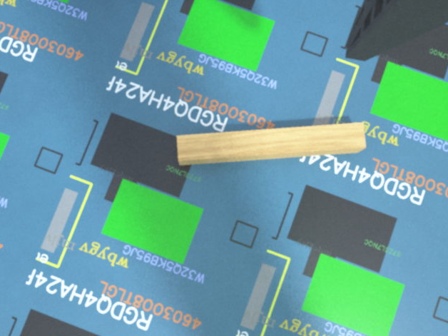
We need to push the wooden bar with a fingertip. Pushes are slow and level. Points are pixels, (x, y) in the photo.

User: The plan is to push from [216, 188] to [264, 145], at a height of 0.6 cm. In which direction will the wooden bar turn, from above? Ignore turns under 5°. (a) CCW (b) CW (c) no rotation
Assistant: b
